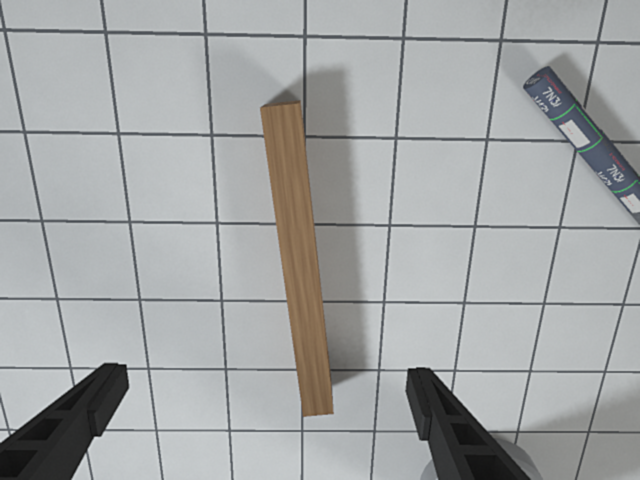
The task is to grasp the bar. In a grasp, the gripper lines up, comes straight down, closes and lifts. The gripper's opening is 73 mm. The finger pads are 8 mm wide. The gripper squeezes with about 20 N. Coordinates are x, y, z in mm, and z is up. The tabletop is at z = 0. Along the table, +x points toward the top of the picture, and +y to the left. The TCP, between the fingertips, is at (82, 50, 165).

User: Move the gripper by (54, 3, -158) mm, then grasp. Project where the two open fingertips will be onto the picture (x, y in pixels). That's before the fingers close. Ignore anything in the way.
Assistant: (218, 112) and (352, 115)

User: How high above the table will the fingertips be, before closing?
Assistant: 8 mm

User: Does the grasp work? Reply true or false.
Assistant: true

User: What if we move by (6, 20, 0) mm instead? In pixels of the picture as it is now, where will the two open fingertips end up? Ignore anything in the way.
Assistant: (46, 355) and (330, 359)

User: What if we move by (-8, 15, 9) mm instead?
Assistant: (57, 426) and (349, 429)

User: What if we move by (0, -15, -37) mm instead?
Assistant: (214, 306) and (429, 310)

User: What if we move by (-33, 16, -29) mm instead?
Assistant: (126, 404) and (338, 407)

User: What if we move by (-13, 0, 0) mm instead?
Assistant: (135, 415) and (403, 418)

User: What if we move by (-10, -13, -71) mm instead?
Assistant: (228, 289) and (404, 293)
